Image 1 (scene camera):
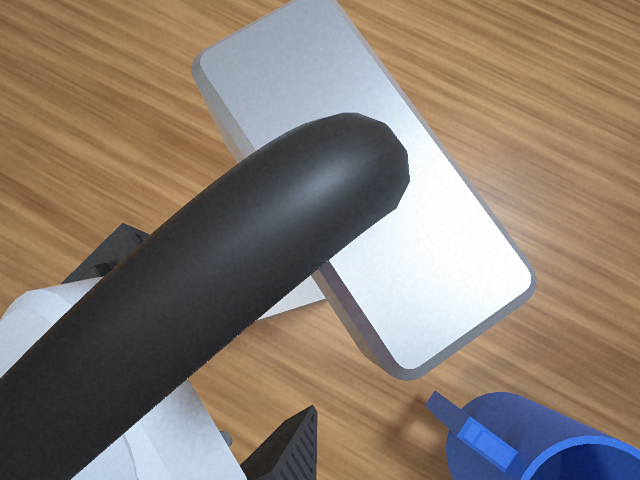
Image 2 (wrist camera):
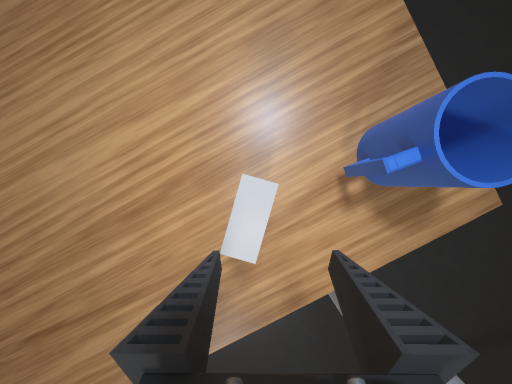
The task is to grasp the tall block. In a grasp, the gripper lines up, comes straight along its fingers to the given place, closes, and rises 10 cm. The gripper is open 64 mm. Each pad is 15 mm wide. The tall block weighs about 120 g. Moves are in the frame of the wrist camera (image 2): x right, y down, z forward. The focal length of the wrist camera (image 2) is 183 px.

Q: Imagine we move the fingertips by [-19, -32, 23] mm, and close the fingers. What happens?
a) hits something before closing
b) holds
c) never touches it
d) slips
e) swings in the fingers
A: b
